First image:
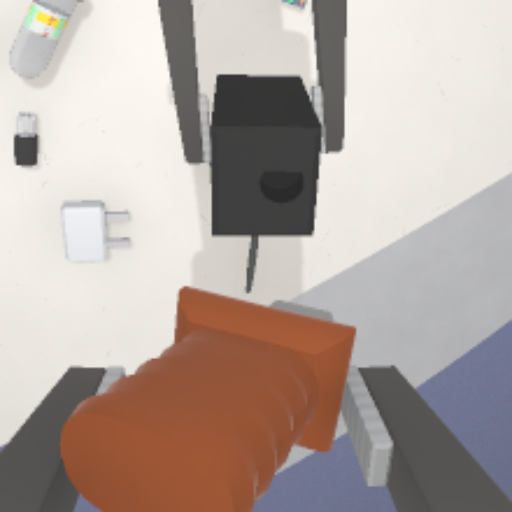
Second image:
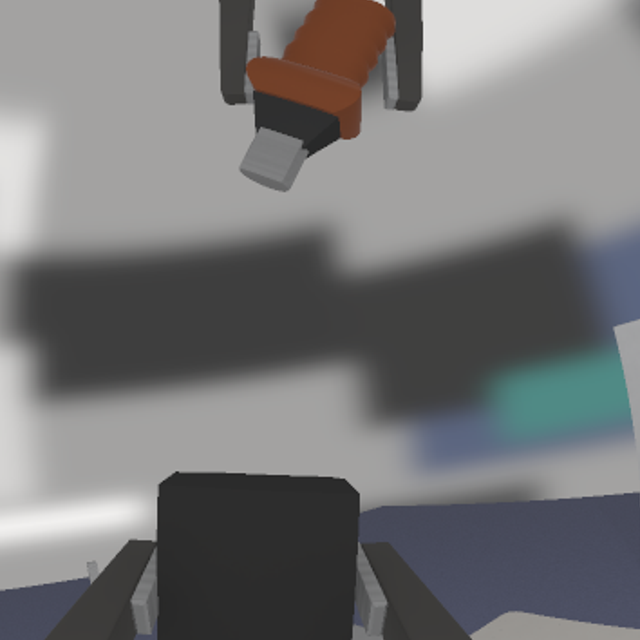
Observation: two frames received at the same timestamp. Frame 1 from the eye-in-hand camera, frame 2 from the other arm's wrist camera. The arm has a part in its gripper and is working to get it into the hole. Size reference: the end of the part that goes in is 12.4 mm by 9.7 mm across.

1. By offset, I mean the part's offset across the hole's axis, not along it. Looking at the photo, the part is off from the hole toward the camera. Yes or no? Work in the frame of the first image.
Yes
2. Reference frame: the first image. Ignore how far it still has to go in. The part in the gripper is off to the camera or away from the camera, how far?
To the camera, 2.9 mm.
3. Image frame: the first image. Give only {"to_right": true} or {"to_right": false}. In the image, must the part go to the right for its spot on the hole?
{"to_right": true}
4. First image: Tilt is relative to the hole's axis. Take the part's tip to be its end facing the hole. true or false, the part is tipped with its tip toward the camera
false
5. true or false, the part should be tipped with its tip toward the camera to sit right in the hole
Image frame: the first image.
true
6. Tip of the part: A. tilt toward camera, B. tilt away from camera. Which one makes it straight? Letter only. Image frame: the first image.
A
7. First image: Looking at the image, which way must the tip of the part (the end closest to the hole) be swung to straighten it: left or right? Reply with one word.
left
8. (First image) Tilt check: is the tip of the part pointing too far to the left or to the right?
right
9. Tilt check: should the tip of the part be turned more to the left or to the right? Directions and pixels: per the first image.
left
